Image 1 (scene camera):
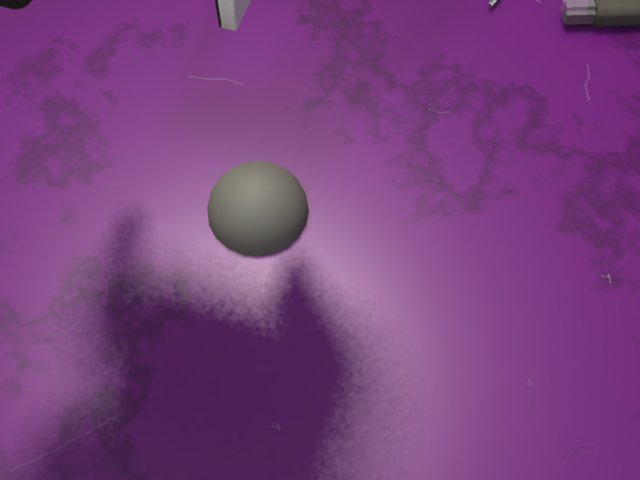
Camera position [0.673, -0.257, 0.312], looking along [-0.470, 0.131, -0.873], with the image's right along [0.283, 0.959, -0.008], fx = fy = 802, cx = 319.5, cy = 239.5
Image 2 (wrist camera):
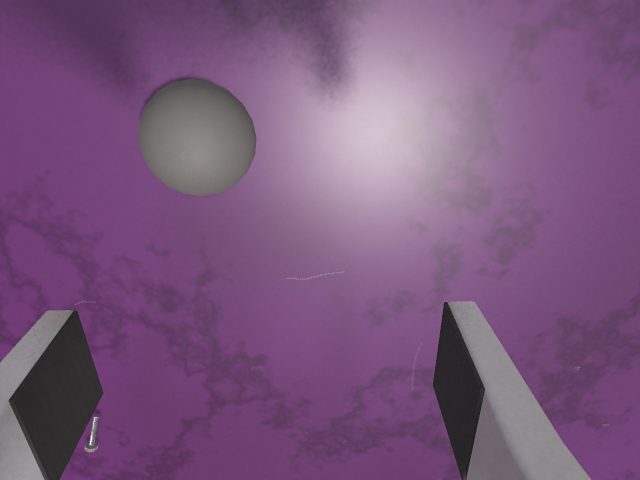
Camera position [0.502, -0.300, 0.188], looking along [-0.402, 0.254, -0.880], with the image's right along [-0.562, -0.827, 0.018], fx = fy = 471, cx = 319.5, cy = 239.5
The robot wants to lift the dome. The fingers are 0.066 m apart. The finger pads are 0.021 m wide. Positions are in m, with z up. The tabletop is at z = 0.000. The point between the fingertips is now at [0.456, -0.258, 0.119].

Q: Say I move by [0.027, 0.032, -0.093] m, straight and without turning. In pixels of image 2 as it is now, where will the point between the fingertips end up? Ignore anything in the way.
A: [171, 164]

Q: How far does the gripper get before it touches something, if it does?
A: All the way
